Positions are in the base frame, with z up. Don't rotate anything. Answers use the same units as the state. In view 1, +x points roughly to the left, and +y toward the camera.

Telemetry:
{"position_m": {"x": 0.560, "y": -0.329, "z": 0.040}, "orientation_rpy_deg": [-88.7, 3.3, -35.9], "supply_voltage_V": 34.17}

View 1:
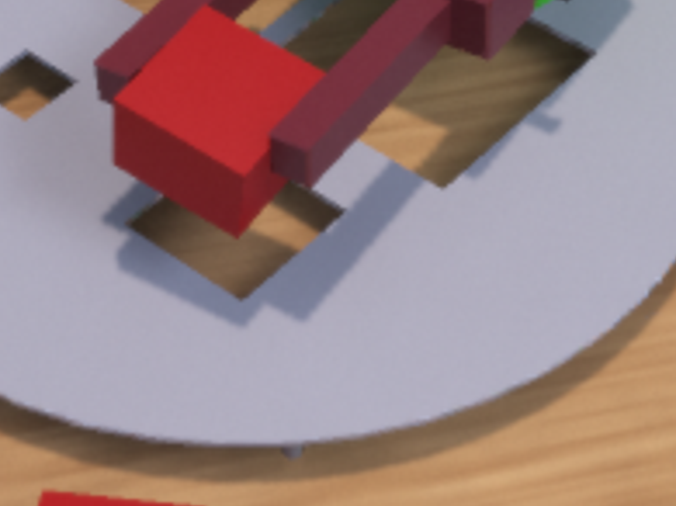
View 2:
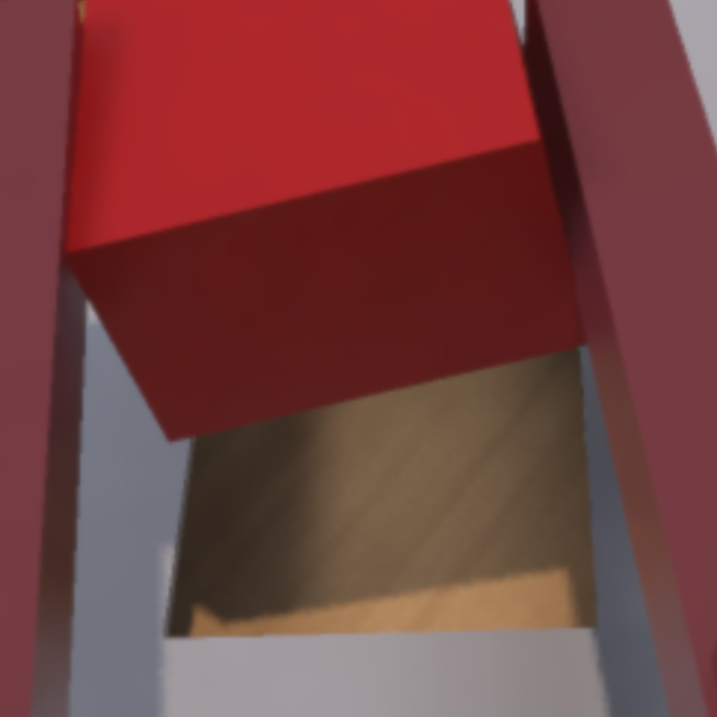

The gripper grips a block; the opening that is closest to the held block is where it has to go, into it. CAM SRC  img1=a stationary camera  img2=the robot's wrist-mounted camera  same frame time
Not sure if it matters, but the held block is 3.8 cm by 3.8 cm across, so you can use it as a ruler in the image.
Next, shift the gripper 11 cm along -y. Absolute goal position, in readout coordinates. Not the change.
{"x": 0.560, "y": -0.439, "z": 0.040}

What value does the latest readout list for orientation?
[-88.7, 3.3, -35.9]
